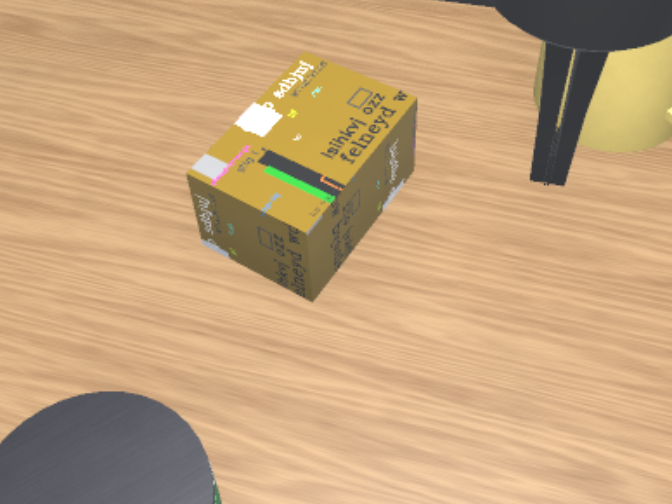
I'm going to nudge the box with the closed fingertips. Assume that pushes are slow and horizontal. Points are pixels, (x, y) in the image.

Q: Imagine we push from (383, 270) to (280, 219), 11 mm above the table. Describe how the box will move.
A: It slides, and turns clockwise by about 35° (seen from above).
